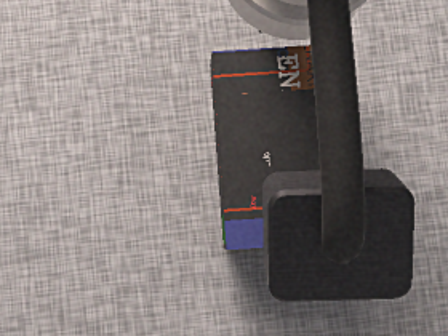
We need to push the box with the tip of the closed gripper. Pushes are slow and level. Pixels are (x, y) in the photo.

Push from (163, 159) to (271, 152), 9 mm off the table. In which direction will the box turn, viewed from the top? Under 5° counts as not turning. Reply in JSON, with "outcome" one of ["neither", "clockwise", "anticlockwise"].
{"outcome": "neither"}
